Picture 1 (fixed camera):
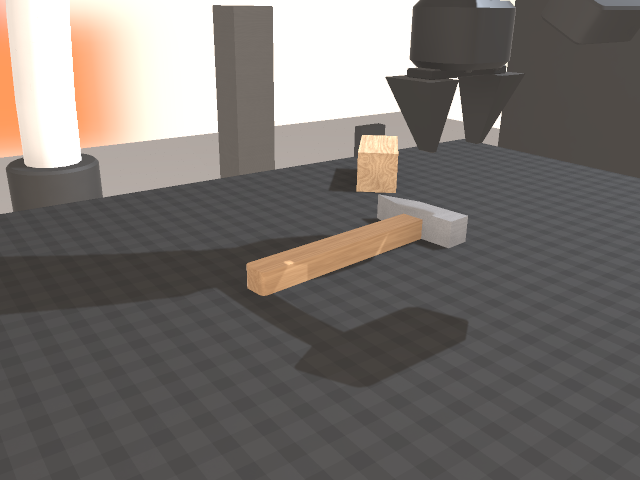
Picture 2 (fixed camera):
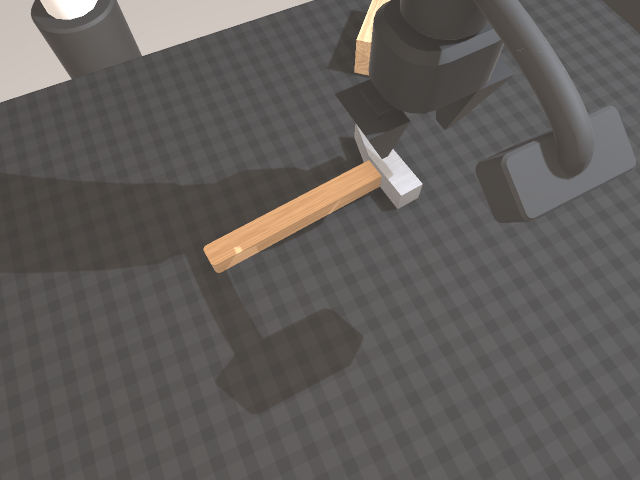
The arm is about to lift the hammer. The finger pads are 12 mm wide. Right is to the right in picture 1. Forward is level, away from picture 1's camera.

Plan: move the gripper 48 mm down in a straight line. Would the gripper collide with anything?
No.
